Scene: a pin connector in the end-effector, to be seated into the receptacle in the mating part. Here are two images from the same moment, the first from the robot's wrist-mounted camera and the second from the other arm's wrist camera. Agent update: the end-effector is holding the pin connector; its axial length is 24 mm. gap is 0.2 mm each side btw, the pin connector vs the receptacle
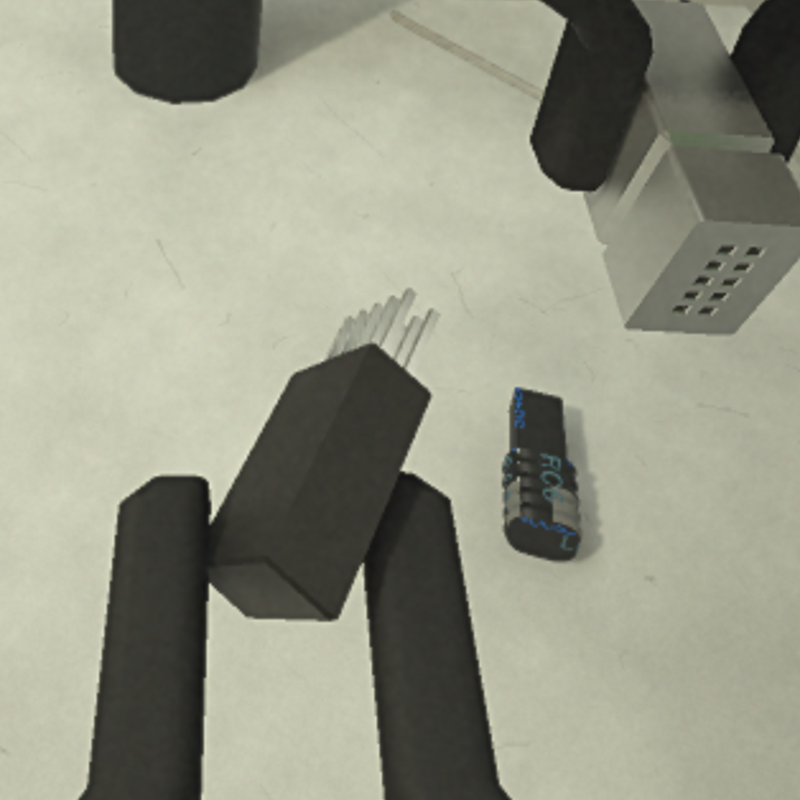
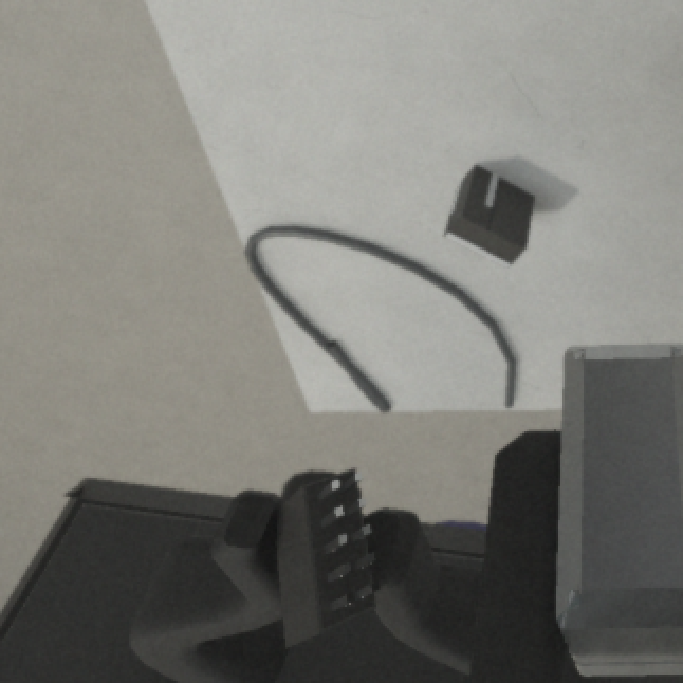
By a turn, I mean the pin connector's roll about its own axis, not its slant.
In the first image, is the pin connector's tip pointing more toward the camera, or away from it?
away
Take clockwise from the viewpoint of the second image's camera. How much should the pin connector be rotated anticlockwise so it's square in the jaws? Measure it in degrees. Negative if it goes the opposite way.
-30.8
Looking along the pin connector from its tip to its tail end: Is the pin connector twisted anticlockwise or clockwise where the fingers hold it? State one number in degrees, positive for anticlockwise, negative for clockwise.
+30.8
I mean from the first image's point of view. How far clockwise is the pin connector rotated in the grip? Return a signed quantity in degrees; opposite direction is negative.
+30.8
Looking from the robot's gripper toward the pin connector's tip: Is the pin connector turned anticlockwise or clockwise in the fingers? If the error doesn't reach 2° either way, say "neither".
clockwise
